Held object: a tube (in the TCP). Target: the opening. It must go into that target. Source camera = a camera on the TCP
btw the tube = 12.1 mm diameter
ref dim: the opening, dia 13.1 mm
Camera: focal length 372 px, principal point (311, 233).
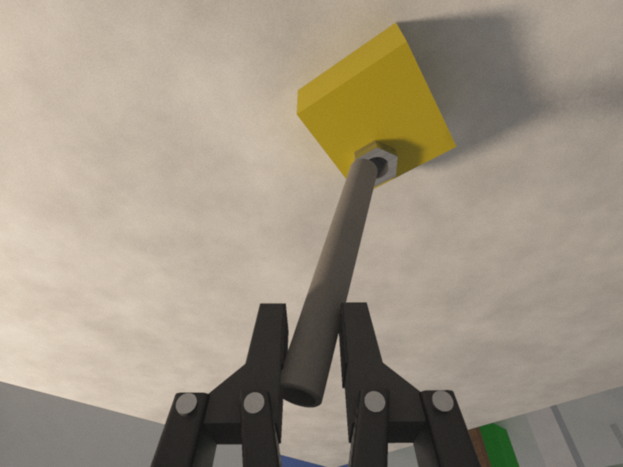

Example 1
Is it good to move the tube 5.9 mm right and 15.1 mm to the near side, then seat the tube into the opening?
Not yet. That move goes the wrong way. Tilt the tube's rear end 15° right and 5° to the far side, pivoting on its tip. Shift the tube 5.9 mm right and 15.1 mm to the far side. Then push it straight in.
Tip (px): (363, 170)
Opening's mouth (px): (376, 168)
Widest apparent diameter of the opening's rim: 27 px
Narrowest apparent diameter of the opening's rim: 21 px
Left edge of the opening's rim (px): (363, 171)
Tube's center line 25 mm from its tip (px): (353, 206)
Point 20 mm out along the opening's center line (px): (381, 192)
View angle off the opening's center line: 36°
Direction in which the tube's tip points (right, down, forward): [0.26, -0.67, 0.69]
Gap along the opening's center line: 20.8 mm
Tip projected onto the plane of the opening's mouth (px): (358, 145)
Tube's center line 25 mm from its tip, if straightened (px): (370, 207)
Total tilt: 15°
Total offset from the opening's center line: 16.2 mm
